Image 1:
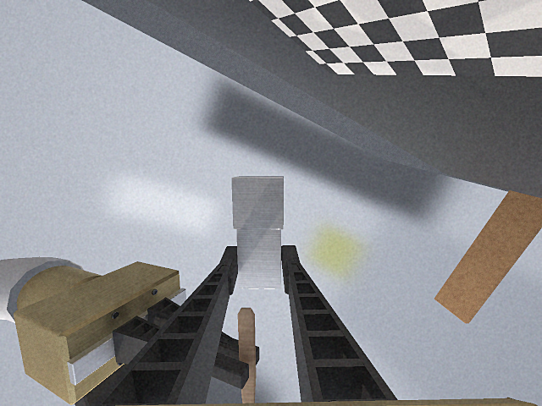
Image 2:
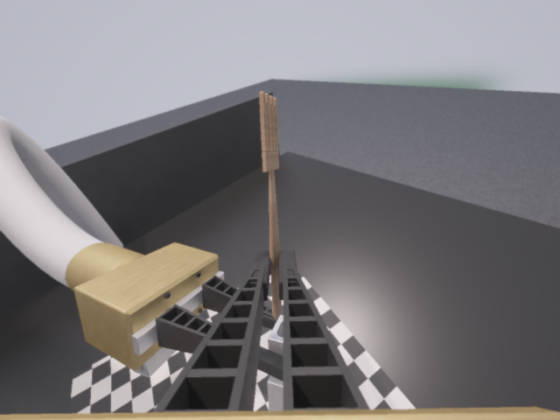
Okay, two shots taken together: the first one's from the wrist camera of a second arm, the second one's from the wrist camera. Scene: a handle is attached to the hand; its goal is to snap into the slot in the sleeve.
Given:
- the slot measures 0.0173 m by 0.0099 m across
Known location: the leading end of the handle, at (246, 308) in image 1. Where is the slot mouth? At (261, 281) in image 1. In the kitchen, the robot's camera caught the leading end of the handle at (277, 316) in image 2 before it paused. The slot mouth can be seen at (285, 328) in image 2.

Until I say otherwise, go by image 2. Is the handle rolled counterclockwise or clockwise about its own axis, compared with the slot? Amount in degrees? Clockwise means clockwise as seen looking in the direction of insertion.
1° clockwise
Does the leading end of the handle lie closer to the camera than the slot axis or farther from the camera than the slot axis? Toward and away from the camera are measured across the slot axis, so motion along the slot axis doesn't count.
Closer
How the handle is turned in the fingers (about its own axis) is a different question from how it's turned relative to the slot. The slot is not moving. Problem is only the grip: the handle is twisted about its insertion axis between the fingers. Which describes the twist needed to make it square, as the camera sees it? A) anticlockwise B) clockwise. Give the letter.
A
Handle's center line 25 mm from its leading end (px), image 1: (247, 344)
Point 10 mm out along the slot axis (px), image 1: (261, 297)
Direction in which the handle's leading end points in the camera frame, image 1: [-0.01, -0.99, -0.15]
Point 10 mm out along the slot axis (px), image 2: (285, 316)
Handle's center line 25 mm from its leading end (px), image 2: (276, 282)
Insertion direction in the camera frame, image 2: [0.03, 0.97, 0.25]
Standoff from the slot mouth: 1.66 cm
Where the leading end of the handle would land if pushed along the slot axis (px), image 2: (278, 337)
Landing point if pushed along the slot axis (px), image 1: (245, 283)
